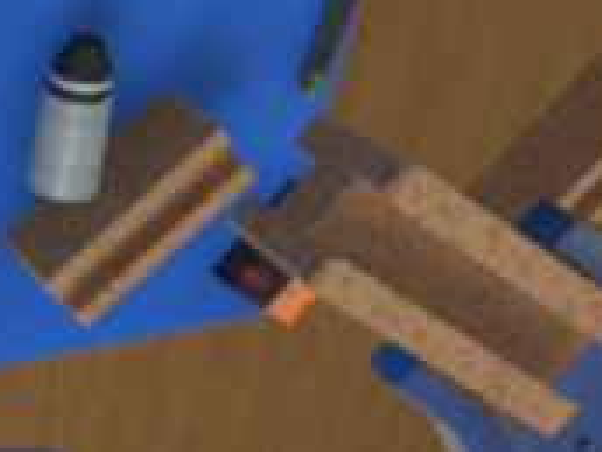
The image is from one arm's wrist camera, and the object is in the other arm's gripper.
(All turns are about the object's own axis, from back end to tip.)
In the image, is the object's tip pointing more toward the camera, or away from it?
toward
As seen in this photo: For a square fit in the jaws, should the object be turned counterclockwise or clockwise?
clockwise
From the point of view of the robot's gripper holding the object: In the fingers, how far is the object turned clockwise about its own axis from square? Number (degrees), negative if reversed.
7
